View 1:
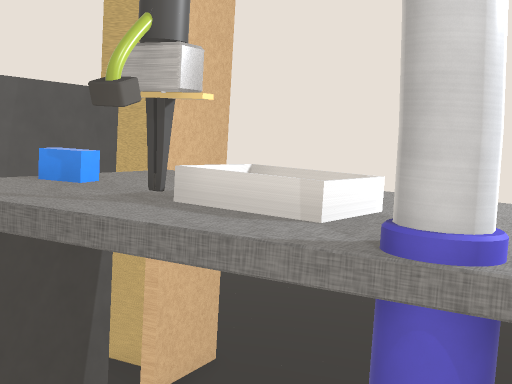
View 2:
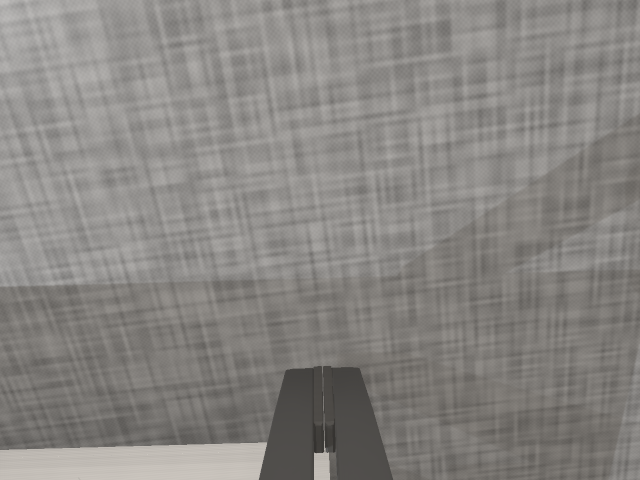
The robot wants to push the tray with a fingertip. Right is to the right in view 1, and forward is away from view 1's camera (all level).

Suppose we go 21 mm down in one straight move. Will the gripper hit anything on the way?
Yes
